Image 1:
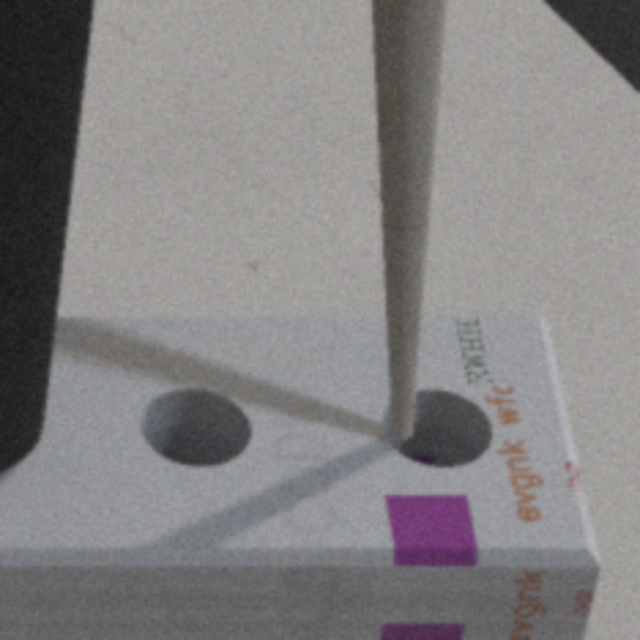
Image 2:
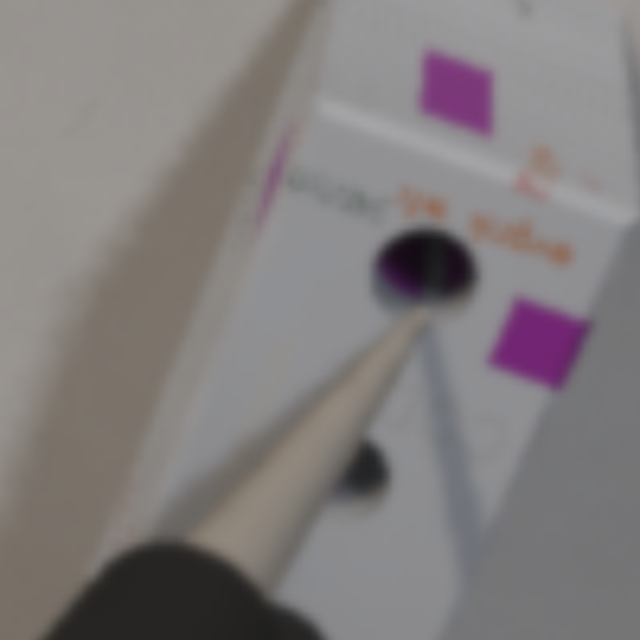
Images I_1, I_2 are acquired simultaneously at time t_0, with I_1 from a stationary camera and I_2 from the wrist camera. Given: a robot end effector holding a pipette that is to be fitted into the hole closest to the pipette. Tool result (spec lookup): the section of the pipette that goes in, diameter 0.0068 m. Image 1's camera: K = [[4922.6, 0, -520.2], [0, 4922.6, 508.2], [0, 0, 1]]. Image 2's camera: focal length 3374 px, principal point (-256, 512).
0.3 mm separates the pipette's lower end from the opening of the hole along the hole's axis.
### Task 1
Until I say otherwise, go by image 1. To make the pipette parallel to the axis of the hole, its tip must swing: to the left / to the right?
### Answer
Left
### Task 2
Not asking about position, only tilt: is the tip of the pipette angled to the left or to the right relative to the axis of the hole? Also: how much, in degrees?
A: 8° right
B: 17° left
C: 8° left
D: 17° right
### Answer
A
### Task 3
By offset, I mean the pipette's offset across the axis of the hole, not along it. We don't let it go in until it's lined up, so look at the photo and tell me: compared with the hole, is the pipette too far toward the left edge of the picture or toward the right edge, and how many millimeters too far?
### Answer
Toward the left edge, 2.2 mm
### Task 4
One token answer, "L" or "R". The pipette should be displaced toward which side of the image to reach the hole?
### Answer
R
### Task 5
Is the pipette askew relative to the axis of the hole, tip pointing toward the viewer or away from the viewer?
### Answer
Toward
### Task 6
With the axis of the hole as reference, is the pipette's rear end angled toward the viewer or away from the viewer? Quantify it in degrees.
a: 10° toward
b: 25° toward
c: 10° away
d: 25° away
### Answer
c
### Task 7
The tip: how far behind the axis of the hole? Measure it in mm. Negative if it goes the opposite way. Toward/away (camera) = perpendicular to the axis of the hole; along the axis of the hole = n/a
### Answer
-1.5
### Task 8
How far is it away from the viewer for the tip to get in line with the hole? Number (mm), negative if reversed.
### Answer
1.5
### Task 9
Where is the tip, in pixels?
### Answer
(402, 433)
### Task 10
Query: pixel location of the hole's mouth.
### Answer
(437, 428)
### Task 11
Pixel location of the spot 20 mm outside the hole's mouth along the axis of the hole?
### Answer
(481, 205)
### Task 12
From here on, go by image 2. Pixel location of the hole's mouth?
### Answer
(424, 278)
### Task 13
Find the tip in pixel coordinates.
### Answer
(421, 315)
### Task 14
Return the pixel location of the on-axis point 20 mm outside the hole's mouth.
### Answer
(416, 376)
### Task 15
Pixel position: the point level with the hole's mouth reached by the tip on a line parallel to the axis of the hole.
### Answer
(421, 314)
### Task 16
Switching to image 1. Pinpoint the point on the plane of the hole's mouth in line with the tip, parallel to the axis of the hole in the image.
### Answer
(401, 436)
